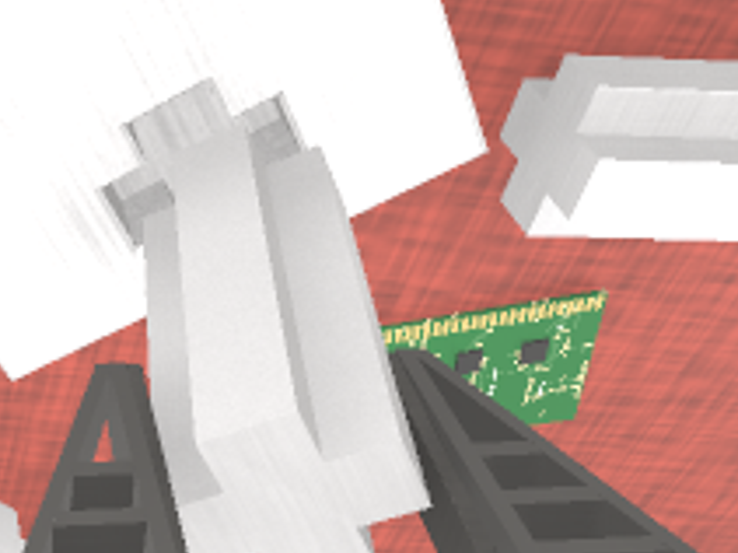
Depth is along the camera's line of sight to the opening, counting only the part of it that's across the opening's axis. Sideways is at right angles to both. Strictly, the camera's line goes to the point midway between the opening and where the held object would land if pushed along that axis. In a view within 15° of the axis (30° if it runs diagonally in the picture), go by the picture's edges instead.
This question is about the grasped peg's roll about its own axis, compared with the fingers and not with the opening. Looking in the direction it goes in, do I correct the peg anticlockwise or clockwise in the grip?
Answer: clockwise
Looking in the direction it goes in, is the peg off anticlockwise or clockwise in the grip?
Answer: anticlockwise
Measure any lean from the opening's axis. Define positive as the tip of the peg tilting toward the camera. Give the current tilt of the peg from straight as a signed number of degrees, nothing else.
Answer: -4
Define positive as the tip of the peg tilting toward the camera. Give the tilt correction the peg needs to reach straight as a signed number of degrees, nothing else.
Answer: 4
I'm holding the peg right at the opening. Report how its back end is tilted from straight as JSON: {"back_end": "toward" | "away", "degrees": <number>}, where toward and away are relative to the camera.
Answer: {"back_end": "toward", "degrees": 4}
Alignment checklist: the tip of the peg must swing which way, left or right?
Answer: left
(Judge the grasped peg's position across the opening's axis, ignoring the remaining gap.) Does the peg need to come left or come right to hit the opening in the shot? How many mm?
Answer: Left, 3.4 mm
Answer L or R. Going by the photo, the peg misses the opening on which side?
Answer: R
